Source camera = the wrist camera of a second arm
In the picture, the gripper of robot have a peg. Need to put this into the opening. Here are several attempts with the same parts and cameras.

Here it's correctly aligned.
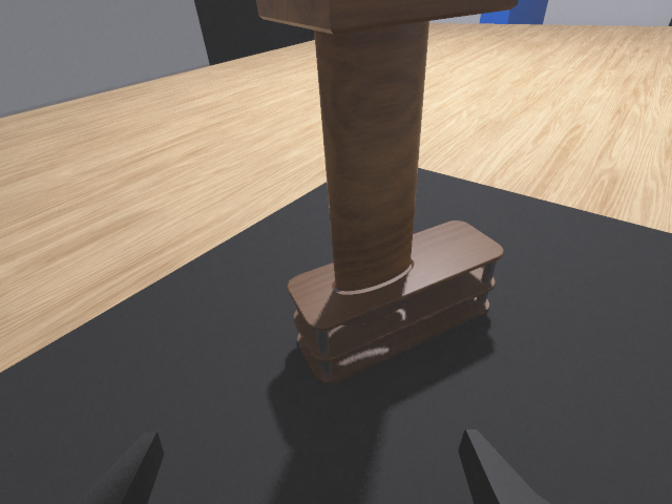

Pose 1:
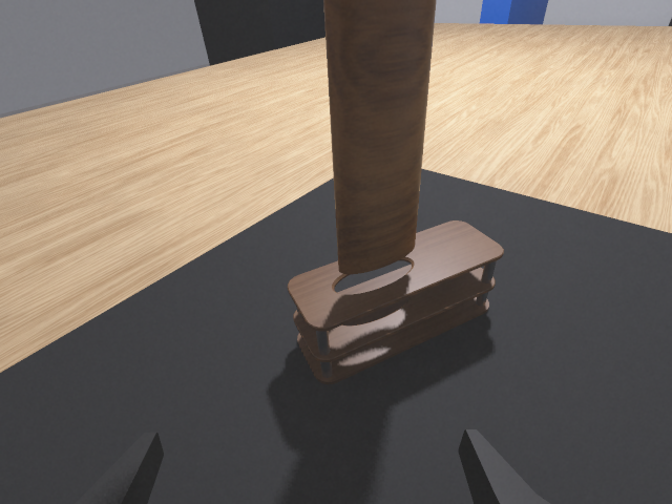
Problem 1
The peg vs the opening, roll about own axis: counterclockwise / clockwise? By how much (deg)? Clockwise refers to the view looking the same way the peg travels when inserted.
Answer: 4.3 deg counterclockwise
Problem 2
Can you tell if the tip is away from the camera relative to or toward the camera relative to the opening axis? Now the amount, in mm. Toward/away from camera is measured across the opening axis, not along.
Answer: 3 mm toward

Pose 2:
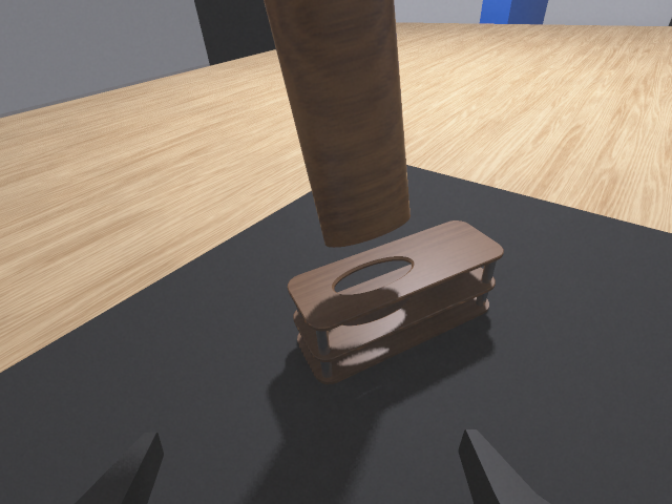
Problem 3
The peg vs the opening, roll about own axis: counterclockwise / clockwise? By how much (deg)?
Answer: 6.7 deg clockwise
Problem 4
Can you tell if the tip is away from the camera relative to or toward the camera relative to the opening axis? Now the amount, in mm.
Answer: 1 mm away

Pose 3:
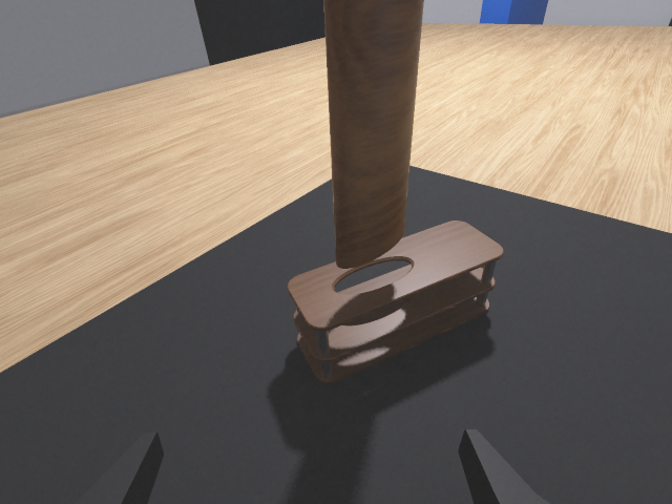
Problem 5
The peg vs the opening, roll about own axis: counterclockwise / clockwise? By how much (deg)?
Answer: 18.5 deg counterclockwise
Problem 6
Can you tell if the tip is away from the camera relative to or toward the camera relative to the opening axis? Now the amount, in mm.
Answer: 6 mm toward
